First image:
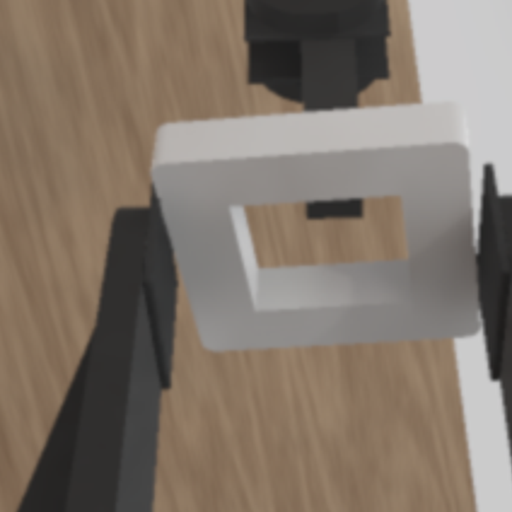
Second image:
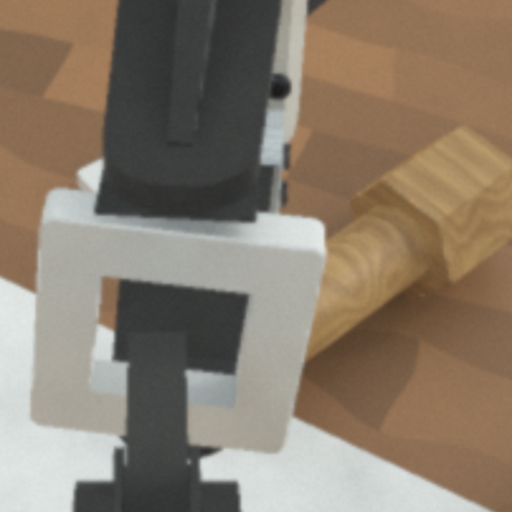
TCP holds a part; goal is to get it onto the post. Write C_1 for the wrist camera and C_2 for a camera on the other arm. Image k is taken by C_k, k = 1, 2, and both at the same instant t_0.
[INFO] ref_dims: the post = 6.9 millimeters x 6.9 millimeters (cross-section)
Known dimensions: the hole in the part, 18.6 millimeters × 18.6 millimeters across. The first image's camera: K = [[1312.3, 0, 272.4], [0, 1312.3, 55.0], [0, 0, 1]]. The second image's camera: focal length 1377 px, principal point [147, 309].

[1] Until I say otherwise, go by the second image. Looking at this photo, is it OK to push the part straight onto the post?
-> No. Swing the part's tail end 4° left and 2° towards the camera, pivoting on its leading end. Turn it 5° clockwise, as seen from its tail end. Then push it straight on.
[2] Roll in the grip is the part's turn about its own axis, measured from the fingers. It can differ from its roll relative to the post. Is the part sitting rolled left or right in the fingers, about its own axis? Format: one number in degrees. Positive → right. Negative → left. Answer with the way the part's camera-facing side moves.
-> 5
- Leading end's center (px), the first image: [325, 213]
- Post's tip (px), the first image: [334, 201]
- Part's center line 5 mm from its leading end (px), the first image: [324, 246]
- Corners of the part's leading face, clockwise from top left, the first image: [154, 122], [464, 98], [476, 293], [208, 309]
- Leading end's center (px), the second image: [169, 344]
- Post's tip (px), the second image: [157, 352]
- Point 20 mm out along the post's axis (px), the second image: [157, 251]
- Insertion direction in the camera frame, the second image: [-0.01, 0.65, -0.76]
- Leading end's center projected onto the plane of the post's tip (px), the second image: [169, 360]
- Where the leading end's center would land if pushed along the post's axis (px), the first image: [324, 193]
